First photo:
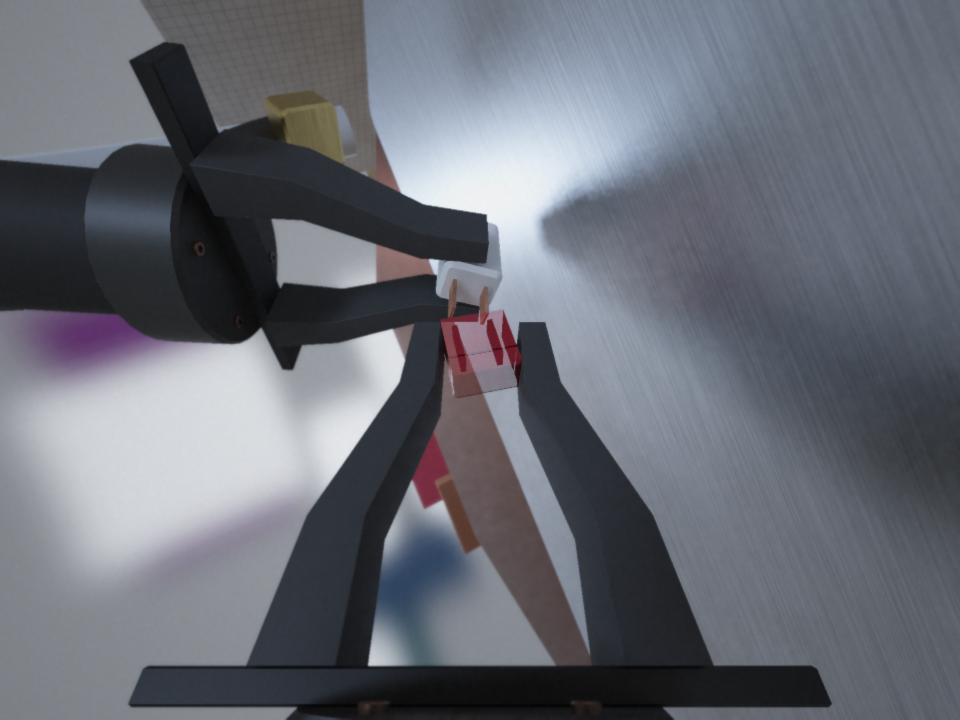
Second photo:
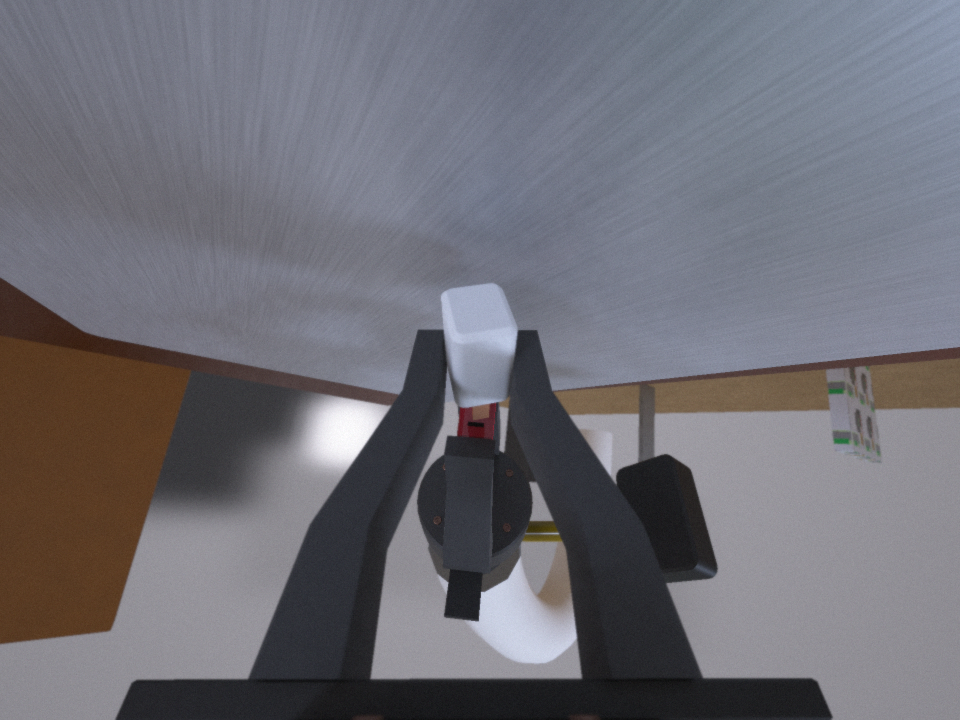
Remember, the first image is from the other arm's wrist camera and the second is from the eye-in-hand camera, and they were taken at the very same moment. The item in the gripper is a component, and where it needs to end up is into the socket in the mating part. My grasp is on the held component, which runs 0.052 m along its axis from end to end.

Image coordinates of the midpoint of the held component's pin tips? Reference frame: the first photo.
[468, 316]
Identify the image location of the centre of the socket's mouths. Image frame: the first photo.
[472, 328]
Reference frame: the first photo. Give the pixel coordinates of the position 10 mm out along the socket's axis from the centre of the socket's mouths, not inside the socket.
[466, 309]
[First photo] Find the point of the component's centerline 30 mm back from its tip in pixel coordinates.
[468, 265]
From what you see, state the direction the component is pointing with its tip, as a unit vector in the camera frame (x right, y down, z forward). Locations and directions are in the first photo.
[0.01, 0.78, -0.62]
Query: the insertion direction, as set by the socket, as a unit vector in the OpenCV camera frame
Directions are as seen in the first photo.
[0.22, 0.76, -0.61]
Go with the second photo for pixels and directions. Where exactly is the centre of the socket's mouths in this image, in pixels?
[477, 409]
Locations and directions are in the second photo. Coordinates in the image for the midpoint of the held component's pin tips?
[477, 404]
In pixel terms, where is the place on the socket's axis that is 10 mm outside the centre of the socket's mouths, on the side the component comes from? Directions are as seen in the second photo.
[476, 400]
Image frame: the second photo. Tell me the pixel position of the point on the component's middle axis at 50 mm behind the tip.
[477, 312]
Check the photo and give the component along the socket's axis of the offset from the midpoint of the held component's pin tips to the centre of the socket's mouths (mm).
6.5 mm
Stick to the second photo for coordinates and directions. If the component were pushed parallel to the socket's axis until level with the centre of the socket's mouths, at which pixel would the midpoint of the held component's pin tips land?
[477, 410]
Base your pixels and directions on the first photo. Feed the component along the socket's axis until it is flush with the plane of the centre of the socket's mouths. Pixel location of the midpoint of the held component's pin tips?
[472, 328]
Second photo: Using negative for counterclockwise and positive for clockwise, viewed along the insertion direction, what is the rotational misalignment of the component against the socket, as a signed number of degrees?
-18°
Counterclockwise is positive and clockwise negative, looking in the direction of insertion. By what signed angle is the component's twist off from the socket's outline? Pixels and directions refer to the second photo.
+18°
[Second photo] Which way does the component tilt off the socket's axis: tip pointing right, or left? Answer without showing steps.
Left
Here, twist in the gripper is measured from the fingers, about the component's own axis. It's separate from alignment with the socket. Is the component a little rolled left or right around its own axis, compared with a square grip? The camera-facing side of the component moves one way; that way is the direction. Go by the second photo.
Right
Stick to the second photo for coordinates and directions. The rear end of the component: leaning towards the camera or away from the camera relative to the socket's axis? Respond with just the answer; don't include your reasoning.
Away
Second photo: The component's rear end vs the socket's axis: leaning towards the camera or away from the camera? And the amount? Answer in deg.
Away, 12°
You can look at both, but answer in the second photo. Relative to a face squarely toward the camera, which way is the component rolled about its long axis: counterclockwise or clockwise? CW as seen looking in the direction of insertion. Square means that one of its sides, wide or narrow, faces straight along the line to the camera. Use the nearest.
Counterclockwise
